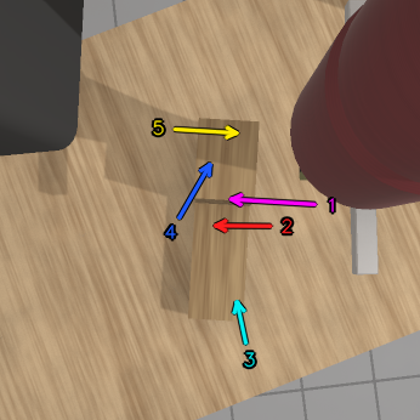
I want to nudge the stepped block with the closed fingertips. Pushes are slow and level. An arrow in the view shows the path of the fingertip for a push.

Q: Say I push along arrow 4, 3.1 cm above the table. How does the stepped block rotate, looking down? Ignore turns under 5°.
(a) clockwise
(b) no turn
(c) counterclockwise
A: a
